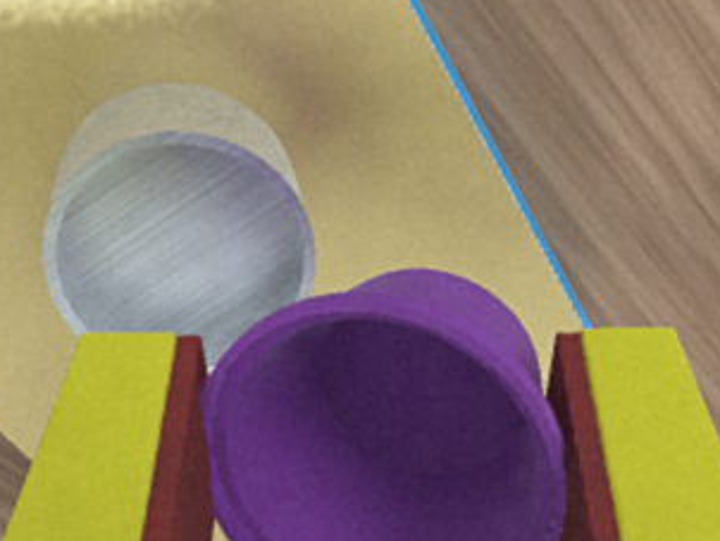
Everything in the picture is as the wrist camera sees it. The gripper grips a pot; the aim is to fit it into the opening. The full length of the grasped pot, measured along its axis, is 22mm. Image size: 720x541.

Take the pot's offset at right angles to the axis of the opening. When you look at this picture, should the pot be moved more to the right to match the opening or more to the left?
left
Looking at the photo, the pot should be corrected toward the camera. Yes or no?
Yes
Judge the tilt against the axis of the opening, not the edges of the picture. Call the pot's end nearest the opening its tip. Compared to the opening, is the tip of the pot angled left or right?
Right.
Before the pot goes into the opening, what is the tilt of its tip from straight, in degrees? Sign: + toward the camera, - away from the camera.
-9.4°
